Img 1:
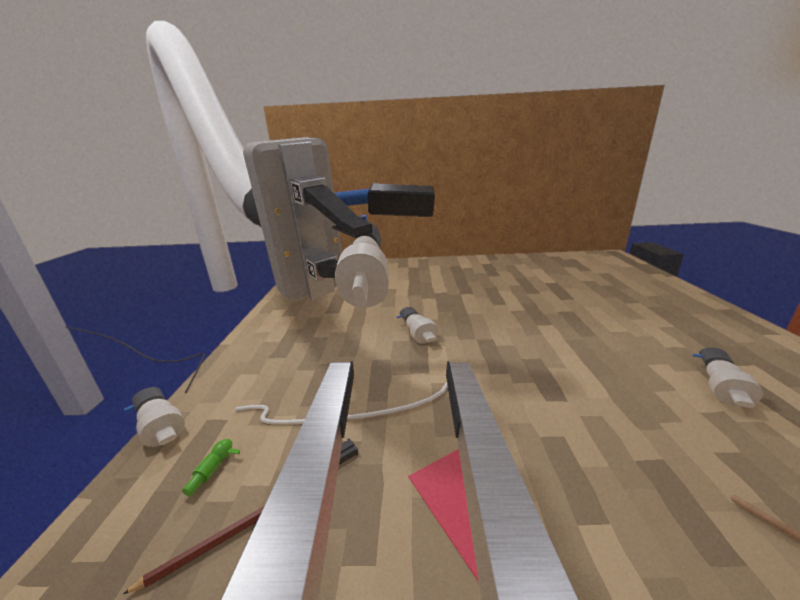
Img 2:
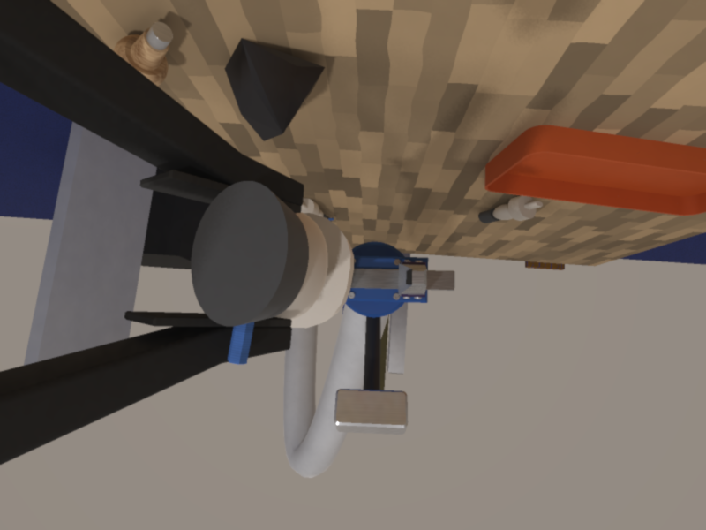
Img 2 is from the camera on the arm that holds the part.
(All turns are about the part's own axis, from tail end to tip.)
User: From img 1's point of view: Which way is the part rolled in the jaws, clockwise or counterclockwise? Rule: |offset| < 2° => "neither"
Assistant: counterclockwise
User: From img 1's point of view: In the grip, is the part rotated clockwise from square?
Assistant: no
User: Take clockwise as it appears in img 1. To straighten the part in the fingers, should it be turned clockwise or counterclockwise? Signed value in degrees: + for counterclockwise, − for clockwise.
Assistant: -6
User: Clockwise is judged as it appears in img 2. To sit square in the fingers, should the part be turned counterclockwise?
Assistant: yes
